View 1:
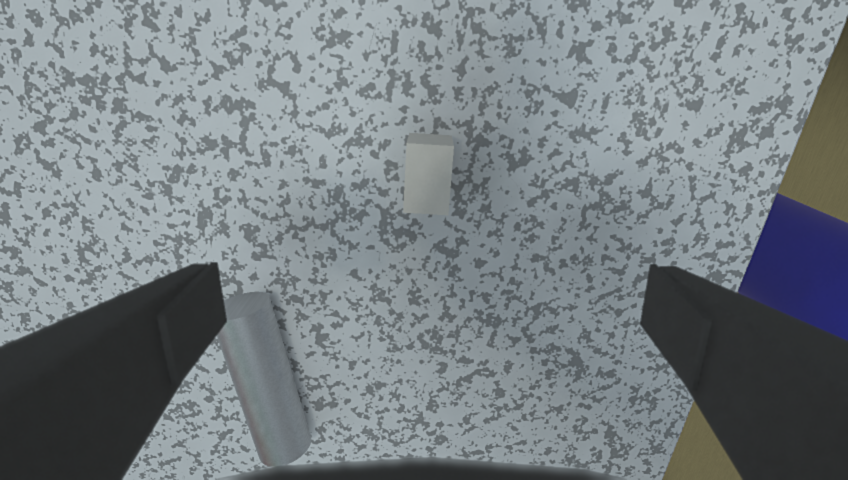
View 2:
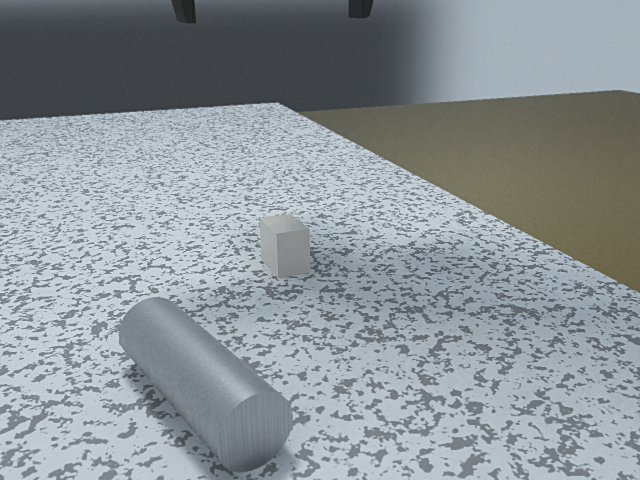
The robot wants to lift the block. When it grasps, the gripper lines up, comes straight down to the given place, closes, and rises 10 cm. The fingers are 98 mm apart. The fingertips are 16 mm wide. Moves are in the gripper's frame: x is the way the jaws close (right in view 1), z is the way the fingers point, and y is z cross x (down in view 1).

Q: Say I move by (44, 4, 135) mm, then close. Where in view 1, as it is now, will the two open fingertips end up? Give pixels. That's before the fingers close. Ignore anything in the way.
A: (422, 173) and (626, 174)

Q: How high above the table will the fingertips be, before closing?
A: 11 mm

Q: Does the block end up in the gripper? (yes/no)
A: no
